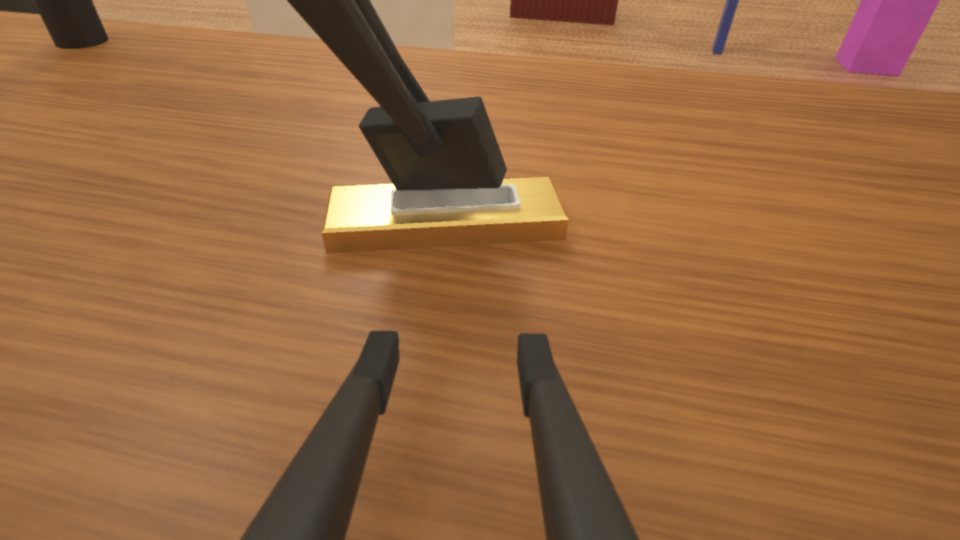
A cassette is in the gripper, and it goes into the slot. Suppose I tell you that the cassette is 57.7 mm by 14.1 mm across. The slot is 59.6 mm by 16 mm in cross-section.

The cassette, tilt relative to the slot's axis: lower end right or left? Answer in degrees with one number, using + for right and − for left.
19

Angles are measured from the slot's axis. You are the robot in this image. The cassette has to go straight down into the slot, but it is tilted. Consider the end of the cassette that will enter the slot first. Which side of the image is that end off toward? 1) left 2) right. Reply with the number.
2

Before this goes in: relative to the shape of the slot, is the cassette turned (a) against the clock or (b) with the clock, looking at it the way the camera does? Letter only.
b

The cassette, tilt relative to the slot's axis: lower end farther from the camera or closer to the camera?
farther

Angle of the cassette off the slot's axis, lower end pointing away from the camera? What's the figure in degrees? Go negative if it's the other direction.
10

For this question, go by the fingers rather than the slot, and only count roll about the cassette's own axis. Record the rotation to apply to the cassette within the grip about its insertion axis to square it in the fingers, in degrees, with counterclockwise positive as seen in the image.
+29°
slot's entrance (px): (454, 196)
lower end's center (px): (449, 179)
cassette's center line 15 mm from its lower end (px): (438, 156)
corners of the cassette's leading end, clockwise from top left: (405, 172), (506, 168), (499, 188), (396, 190)
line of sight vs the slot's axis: 58 degrees
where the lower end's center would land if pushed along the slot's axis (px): (450, 194)
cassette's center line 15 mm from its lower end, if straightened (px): (449, 152)
